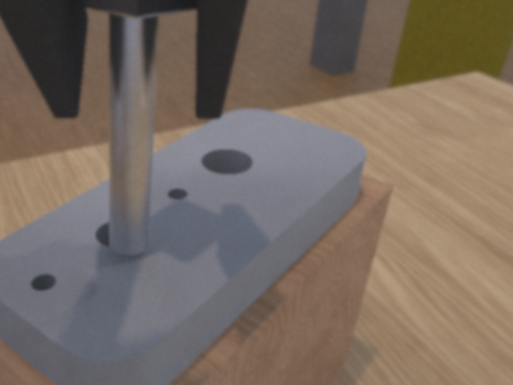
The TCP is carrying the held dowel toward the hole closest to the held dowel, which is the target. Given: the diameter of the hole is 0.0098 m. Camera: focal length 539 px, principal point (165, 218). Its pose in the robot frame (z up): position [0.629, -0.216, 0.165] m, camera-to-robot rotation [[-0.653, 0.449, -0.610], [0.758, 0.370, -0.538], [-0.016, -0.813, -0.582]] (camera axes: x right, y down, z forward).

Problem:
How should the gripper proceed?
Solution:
Tilt the held dowel's back end 4° left and 4° toward the camera, pivoting on its tip. Move the held dowel 2.2 mm left and 5.9 mm away from the camera. Then push it straight in.

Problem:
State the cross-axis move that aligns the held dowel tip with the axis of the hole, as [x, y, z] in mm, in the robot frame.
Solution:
[-2.4, -5.9, 0.0]

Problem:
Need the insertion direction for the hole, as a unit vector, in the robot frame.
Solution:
[0.00, 0.00, -1.00]

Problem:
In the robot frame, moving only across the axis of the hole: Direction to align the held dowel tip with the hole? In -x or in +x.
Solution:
-x

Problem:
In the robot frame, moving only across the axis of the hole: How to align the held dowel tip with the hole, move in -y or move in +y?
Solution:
-y
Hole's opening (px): (117, 233)
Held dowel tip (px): (128, 243)
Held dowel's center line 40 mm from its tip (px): (133, 50)
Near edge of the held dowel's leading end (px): (130, 255)
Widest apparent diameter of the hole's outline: 44 px
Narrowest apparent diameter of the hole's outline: 26 px
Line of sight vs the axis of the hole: 53°
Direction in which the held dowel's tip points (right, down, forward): [-0.05, 0.86, 0.51]
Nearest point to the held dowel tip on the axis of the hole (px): (117, 227)
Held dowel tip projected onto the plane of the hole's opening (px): (129, 249)
